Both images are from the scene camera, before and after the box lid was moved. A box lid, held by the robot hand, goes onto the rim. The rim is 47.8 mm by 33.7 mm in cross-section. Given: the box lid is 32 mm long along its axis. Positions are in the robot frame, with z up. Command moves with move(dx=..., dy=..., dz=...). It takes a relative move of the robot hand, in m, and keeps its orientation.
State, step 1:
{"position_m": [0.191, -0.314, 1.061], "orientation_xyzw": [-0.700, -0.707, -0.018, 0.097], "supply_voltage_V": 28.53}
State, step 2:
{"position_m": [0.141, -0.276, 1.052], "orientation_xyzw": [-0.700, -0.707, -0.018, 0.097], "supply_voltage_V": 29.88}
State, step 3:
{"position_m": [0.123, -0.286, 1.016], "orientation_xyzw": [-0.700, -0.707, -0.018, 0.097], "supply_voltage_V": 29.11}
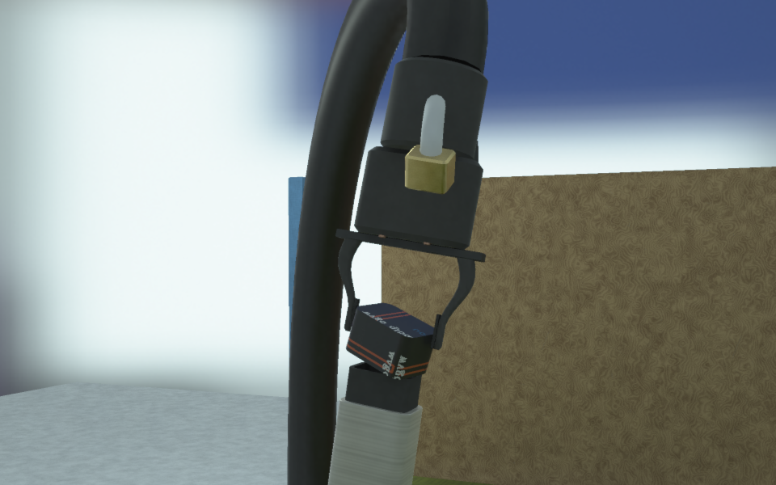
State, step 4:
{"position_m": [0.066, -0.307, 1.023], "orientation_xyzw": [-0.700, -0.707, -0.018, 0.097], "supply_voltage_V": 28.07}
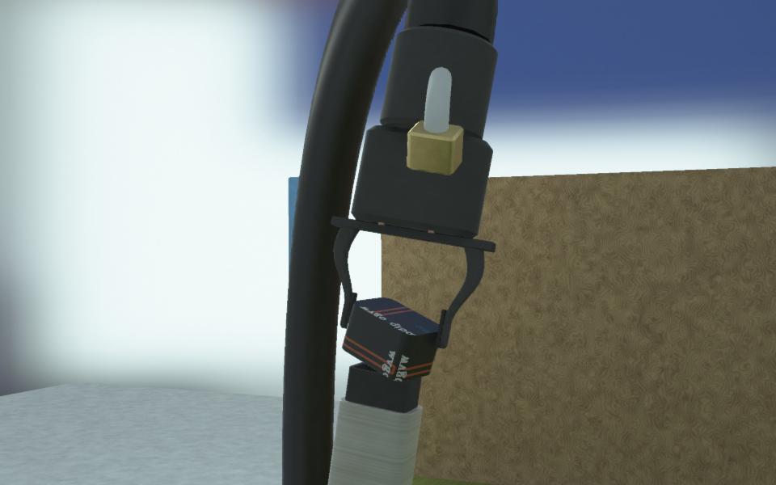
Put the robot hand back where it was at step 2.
move(dx=0.075, dy=0.031, dz=0.029)

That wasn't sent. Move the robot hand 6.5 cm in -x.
move(dx=-0.065, dy=0.000, dz=0.000)
